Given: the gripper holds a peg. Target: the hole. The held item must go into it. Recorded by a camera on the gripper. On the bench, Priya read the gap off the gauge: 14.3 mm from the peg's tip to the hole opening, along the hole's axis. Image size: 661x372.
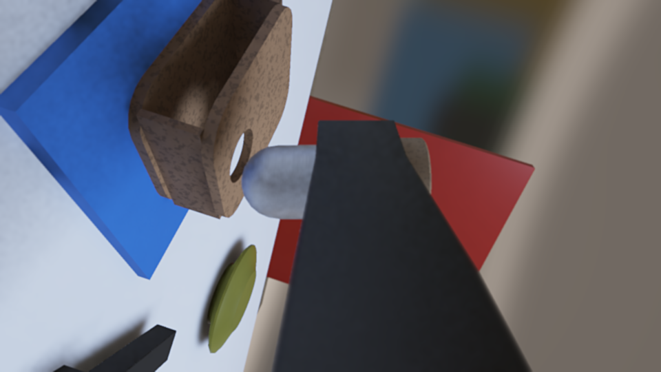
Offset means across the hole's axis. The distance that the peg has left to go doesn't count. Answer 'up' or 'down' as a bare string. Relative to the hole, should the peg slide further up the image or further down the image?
up
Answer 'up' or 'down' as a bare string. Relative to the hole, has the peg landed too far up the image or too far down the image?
down
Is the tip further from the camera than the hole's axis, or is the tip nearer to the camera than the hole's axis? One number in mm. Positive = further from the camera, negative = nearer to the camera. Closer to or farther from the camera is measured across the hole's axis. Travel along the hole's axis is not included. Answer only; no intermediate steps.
-41.5
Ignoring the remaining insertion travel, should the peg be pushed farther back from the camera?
Yes.
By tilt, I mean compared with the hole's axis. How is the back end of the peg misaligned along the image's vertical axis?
Tilted up
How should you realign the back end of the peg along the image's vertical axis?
Tilt it down
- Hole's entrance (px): [242, 156]
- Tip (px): [242, 182]
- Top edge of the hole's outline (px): [250, 129]
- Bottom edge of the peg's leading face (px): [242, 189]
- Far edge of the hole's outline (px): [248, 158]
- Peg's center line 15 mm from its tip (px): [291, 182]
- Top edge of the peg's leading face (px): [242, 174]
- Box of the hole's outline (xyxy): [230, 128, 252, 182]
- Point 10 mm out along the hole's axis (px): [264, 163]
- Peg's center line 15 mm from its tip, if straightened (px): [288, 196]
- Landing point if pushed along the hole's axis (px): [199, 168]
